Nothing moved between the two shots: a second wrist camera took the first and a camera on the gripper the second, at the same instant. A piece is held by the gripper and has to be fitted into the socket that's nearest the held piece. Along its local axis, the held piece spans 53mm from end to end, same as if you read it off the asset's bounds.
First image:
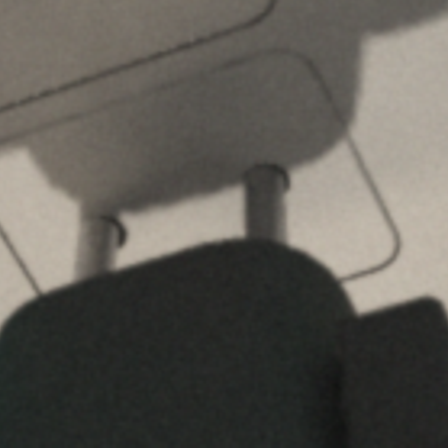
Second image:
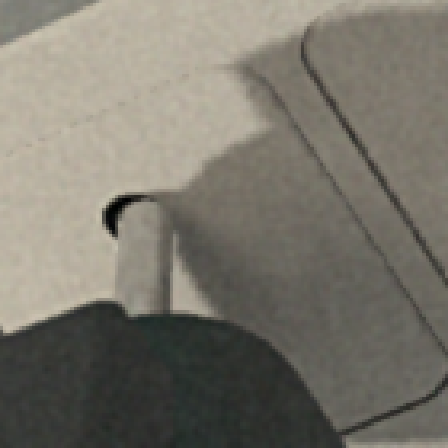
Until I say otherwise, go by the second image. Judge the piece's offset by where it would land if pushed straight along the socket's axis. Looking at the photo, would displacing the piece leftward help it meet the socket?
Yes

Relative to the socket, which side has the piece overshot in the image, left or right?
Right
